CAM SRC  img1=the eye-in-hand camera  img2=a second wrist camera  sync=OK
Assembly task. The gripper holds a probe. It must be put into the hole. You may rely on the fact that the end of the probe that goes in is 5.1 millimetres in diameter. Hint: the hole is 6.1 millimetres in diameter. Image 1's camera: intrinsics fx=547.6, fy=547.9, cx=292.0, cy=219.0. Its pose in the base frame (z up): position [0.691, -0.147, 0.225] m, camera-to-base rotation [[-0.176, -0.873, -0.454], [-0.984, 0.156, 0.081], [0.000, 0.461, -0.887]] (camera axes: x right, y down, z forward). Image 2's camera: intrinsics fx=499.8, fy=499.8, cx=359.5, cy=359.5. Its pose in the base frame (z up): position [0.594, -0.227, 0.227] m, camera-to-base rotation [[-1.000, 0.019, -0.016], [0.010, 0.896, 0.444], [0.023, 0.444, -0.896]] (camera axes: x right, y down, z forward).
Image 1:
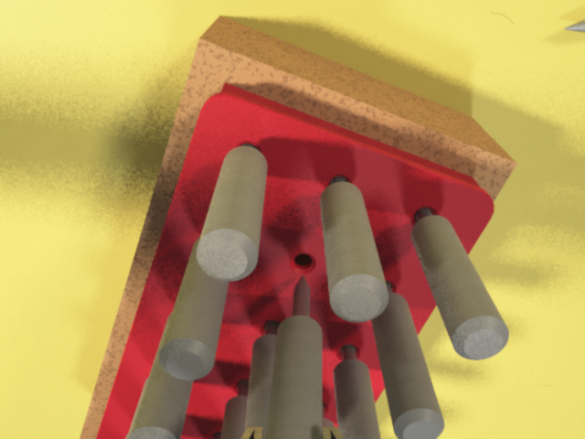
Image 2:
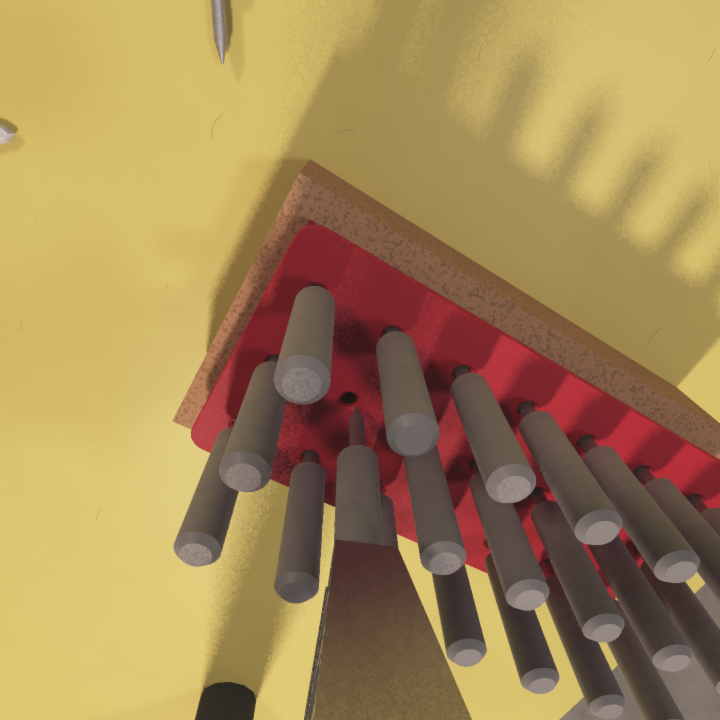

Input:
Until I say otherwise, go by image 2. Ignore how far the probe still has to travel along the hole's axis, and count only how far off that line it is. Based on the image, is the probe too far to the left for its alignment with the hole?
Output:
No
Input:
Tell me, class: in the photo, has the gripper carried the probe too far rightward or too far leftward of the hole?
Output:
It has carried it too far rightward.
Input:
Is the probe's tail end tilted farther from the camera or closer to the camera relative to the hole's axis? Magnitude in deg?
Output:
2.6° farther
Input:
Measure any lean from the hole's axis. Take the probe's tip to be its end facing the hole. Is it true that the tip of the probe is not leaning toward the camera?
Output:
No
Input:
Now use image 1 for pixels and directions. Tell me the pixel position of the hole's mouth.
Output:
(303, 263)
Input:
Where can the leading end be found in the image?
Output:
(302, 276)
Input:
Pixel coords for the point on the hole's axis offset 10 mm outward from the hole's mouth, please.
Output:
(303, 280)
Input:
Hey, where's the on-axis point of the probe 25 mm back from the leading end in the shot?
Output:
(300, 325)
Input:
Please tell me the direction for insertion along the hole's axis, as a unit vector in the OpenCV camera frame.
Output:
[0.00, -0.46, 0.89]
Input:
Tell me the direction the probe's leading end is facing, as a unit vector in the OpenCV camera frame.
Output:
[0.05, -0.46, 0.89]
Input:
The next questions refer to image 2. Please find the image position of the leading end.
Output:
(356, 407)
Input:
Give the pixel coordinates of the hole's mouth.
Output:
(349, 401)
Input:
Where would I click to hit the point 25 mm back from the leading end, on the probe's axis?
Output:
(357, 453)
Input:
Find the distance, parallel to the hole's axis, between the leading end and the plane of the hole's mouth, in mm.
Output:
3.5 mm
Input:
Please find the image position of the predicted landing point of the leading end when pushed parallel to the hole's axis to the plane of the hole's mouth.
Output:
(356, 402)
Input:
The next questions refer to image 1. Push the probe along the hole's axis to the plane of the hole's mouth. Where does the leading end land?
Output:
(302, 270)
